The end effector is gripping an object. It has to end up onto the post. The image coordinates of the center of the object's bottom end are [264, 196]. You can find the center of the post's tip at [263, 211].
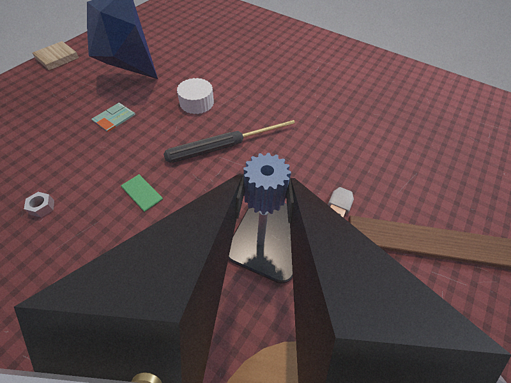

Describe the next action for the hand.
It's lined up and straight, so guide it straight on.
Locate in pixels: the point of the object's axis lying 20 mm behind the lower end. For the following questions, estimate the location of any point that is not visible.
[266, 174]
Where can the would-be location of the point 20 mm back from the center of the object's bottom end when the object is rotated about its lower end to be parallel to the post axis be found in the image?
[266, 174]
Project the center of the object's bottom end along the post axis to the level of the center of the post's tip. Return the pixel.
[263, 211]
